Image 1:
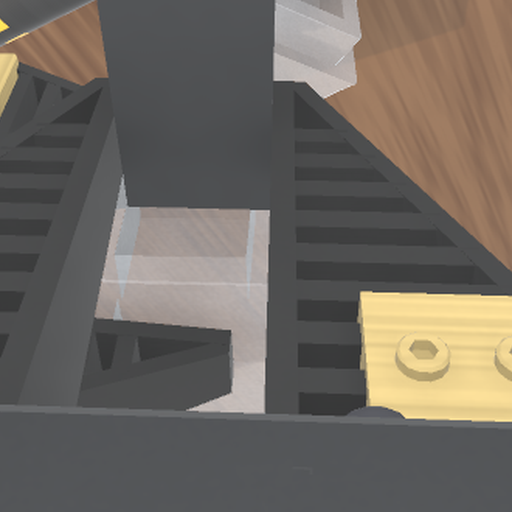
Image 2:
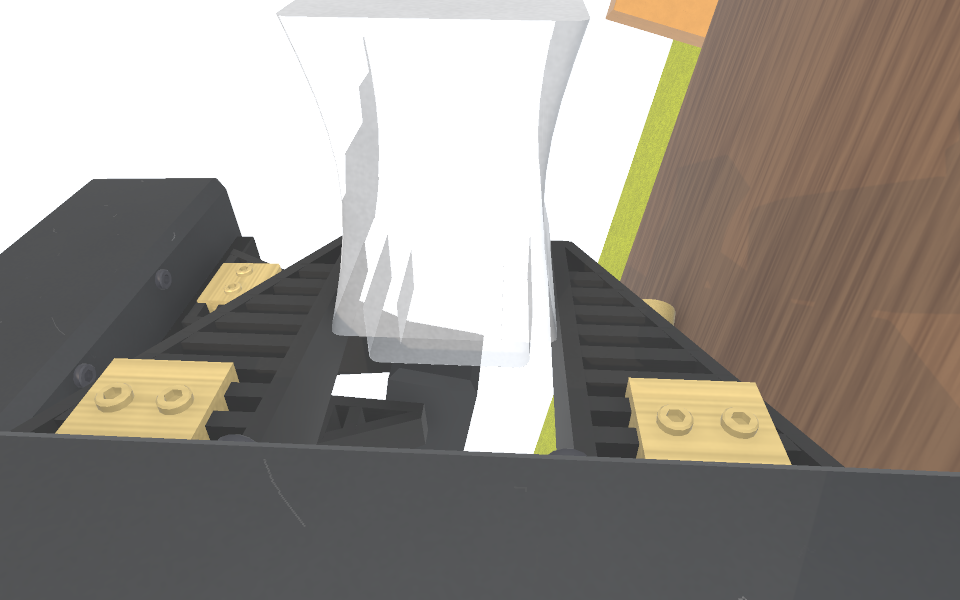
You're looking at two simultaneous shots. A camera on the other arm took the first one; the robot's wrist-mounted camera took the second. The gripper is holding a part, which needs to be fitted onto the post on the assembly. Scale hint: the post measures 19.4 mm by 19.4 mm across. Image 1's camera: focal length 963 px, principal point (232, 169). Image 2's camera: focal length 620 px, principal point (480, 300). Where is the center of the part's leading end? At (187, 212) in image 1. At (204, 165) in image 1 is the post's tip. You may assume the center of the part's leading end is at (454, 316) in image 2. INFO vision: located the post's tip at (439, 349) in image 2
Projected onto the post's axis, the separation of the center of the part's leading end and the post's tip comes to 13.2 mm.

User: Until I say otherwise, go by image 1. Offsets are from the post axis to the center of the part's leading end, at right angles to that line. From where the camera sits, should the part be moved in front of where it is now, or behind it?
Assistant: in front
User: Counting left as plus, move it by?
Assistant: -3.0 mm
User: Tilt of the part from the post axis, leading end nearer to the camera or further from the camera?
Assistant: Further
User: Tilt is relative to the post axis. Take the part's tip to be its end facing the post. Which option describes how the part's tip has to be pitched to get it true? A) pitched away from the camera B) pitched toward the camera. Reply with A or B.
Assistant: B
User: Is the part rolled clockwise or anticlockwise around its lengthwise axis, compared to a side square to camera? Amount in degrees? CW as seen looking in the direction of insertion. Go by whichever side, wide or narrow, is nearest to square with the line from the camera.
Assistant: Anticlockwise, 10°
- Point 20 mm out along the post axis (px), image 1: (208, 249)
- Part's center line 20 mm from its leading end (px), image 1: (195, 302)
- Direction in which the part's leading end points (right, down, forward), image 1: [-0.04, -0.78, -0.62]
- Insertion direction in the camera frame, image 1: [-0.02, -0.67, -0.74]
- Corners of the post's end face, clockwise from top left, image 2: (411, 321), (476, 333), (470, 380), (399, 367)
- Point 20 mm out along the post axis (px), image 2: (451, 279)
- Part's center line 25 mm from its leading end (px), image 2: (452, 208)
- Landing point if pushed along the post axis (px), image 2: (446, 361)
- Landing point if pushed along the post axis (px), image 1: (182, 154)
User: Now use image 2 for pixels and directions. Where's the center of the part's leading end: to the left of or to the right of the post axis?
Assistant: Right
